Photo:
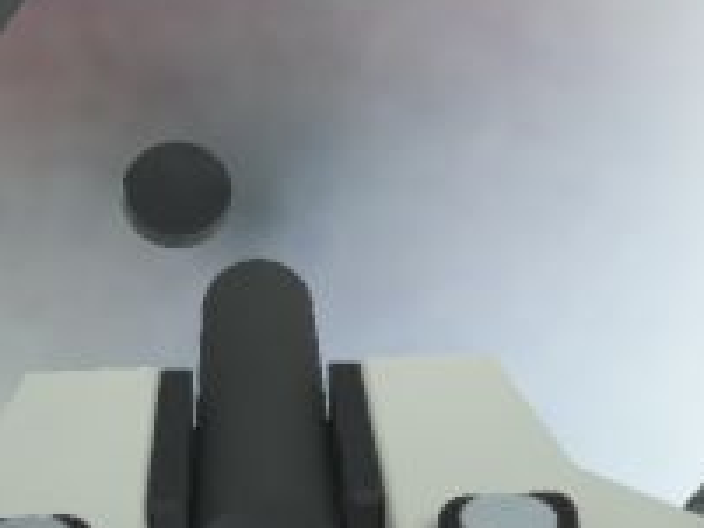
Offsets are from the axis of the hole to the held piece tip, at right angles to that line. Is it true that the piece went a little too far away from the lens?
Yes

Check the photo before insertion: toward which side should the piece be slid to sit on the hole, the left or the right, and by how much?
The left, 6.9 mm

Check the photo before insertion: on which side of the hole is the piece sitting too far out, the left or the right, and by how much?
The right, 6.9 mm

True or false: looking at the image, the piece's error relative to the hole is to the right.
True
